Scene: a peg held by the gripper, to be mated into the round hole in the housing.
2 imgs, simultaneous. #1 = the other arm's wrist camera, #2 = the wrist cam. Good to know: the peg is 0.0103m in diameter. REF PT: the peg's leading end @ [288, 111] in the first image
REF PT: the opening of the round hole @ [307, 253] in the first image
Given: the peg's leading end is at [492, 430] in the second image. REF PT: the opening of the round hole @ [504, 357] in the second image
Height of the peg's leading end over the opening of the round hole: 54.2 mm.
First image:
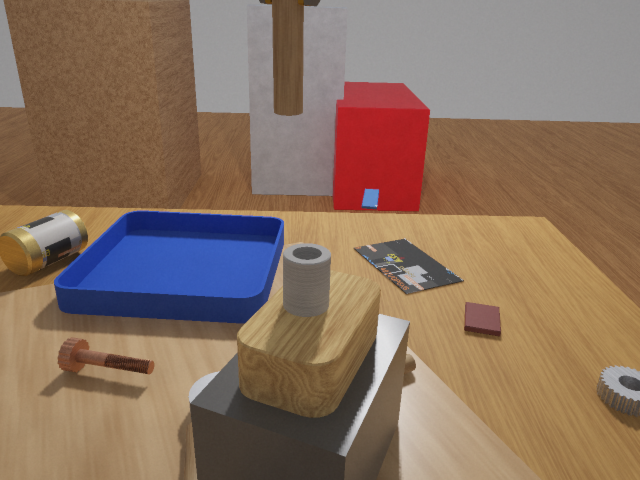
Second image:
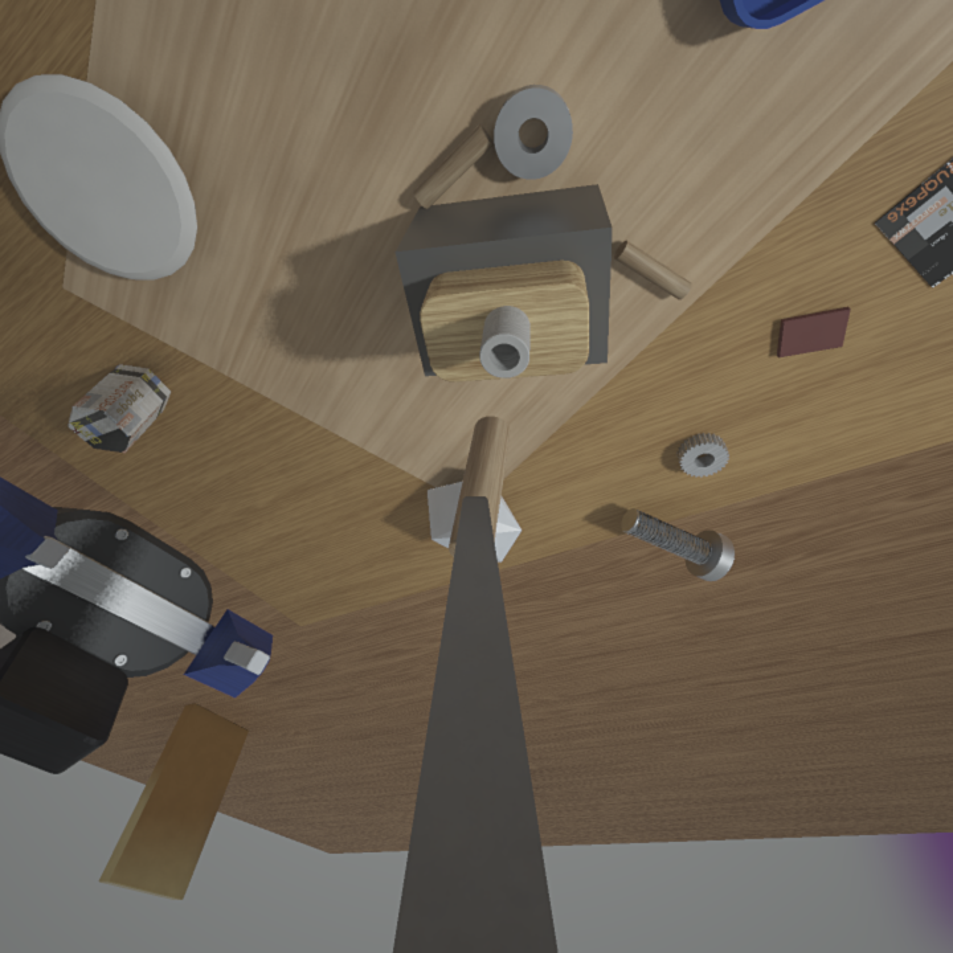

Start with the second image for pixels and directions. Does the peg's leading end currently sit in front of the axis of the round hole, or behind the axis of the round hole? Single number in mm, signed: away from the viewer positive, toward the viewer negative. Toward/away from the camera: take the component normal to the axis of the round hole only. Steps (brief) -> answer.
The second image: tip at [492, 430], round hole at [504, 357]
The first image: tip at [288, 111], round hole at [307, 253]
Let g be the gap along the axis, d the offset away from the second image's camera, and s the offset to the right in the second image
s ≈ -1.8 mm
In the second image it looks 20.8 mm out along the axis: 0.51 g + 0.86 d + 0.01 s = 20.8
In the first image it looks 50.0 mm out along the axis: 0.9 g - 0.25 d + 0.36 s = 50.0
Solving: g = 54.1 mm, d = -7.9 mm
=> -7.9
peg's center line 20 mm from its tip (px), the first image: [288, 52]
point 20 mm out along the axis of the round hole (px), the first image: [307, 205]
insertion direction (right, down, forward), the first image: [-0.03, 0.91, 0.42]
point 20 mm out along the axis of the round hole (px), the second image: [501, 387]
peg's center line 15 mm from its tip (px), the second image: [485, 466]
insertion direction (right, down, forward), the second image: [0.09, -0.67, 0.74]
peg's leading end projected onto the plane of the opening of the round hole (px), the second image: [501, 337]
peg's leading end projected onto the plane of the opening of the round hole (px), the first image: [288, 249]
